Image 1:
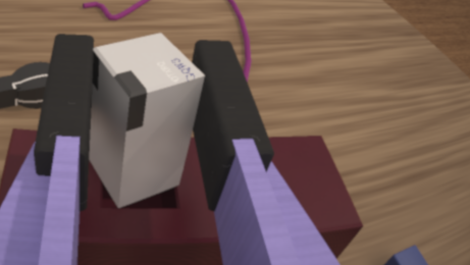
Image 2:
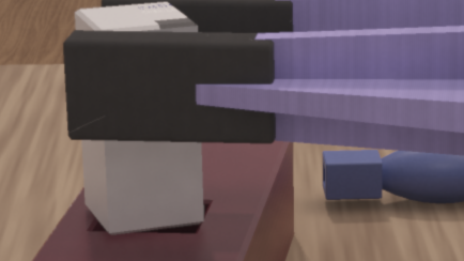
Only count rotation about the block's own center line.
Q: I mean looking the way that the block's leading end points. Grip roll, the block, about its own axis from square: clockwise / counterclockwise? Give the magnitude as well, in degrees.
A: counterclockwise, 25.5°

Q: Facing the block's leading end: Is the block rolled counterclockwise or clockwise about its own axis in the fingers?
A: clockwise

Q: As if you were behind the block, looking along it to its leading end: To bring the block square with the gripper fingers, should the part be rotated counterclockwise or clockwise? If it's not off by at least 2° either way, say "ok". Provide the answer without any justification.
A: clockwise

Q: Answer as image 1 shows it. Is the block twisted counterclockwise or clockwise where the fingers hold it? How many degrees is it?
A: counterclockwise, 25.5°
